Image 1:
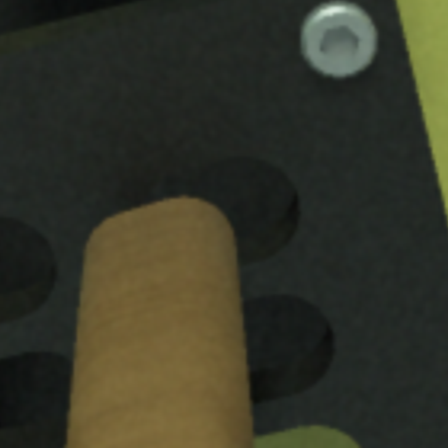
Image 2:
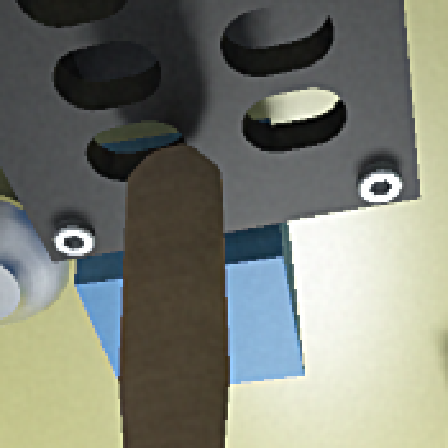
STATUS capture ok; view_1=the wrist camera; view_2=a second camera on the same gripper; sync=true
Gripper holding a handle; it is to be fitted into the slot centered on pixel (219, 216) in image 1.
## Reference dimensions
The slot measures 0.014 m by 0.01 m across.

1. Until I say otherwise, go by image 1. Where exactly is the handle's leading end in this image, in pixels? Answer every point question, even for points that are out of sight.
x=159, y=233

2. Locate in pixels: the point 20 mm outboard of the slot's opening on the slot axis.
x=227, y=324

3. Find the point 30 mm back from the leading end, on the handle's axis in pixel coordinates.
x=159, y=413

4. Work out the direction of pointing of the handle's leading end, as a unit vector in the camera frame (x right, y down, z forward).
[0.00, -0.26, 0.97]

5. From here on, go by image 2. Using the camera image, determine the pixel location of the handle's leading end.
x=174, y=161

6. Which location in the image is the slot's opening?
x=136, y=152

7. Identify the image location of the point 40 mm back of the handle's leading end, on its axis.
x=174, y=414

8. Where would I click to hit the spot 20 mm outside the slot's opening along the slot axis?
x=132, y=262

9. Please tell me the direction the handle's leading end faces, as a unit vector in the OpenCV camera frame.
[0.00, -0.79, 0.62]

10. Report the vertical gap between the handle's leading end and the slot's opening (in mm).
2 mm

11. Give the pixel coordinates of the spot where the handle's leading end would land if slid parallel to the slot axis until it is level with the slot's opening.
x=174, y=149

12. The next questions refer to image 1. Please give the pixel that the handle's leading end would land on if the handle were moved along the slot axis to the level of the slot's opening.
x=159, y=222

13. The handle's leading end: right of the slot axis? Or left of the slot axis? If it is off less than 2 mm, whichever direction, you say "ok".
left

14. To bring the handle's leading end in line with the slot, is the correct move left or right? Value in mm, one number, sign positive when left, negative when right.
-5

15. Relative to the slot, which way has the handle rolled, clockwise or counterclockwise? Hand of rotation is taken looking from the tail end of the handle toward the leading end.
counterclockwise

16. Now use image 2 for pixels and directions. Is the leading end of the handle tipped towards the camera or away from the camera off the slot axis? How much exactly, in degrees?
0°
